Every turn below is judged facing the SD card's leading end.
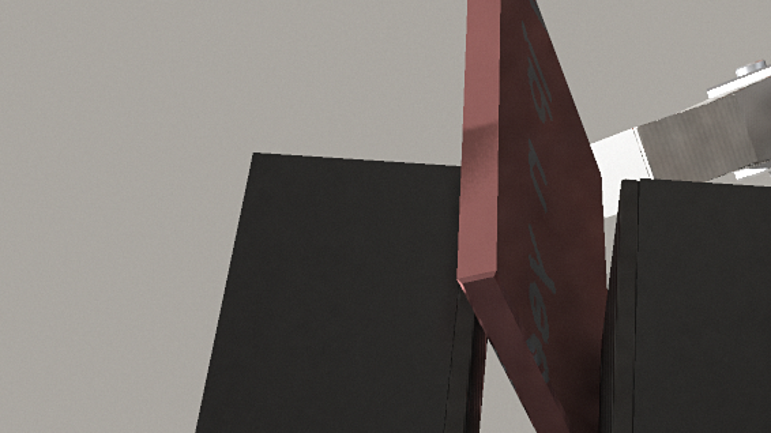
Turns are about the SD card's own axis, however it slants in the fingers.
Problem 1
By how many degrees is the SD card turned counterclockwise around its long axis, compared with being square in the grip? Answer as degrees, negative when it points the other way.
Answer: -19

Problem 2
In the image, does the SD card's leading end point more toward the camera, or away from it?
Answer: Away

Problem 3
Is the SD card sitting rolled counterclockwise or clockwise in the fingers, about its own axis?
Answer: Clockwise
